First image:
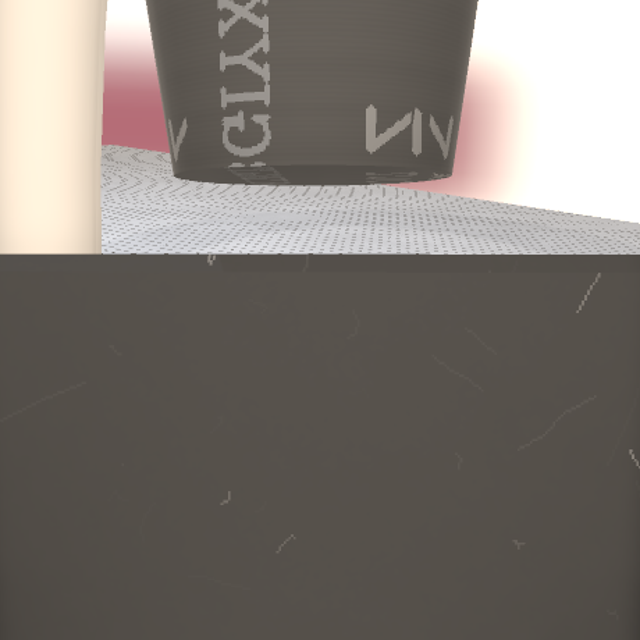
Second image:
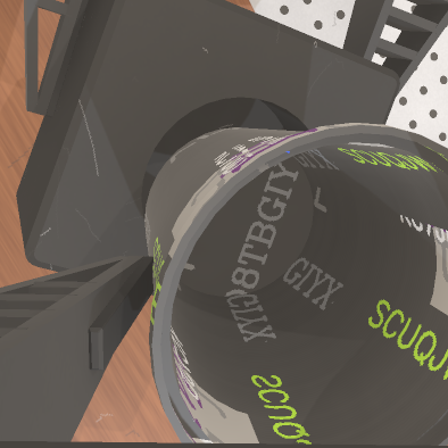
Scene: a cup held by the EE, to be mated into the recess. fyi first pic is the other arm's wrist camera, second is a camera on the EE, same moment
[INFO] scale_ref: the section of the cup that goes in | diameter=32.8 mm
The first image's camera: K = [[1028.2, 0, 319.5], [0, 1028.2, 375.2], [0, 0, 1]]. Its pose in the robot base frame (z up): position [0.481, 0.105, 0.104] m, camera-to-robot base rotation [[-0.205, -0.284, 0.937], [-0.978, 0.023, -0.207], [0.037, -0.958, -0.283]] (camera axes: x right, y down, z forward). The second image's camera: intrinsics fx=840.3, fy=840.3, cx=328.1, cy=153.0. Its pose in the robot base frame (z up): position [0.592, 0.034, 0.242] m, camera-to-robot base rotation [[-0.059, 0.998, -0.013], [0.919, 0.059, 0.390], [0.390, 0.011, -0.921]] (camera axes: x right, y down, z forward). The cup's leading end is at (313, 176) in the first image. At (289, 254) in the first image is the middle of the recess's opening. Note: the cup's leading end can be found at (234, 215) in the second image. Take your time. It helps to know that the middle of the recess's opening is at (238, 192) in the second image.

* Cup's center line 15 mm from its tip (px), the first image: (312, 46)
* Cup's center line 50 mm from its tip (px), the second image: (339, 310)
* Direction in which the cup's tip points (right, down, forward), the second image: [-0.38, -0.18, 0.91]
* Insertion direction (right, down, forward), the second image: [-0.37, -0.18, 0.91]
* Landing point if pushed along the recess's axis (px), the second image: (221, 203)
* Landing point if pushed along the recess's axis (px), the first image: (313, 254)
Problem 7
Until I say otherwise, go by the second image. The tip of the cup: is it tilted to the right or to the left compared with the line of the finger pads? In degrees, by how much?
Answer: Left, 22 degrees
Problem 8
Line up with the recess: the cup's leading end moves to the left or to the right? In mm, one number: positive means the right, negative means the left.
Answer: +3.5
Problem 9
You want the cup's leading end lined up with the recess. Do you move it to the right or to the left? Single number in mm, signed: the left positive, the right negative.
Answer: -3.5
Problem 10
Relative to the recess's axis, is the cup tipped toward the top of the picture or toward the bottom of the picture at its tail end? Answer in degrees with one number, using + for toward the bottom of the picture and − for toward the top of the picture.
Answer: 0
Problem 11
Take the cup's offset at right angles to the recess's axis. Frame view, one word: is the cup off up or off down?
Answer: down
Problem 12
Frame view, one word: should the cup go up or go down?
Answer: up
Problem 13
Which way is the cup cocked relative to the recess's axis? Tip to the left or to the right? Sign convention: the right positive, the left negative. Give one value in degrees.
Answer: 0
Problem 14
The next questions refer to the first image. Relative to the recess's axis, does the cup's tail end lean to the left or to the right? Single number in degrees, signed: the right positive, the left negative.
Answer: 0
